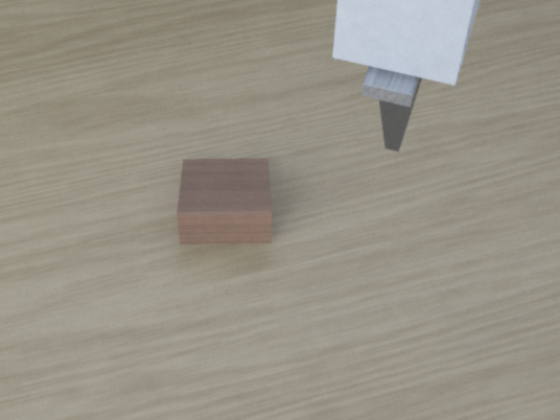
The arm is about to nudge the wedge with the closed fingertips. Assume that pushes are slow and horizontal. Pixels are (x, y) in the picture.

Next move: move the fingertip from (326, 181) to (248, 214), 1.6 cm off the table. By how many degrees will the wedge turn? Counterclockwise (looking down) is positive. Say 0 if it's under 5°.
-23

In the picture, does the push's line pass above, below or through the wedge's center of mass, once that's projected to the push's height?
Below it

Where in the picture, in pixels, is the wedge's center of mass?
(225, 202)
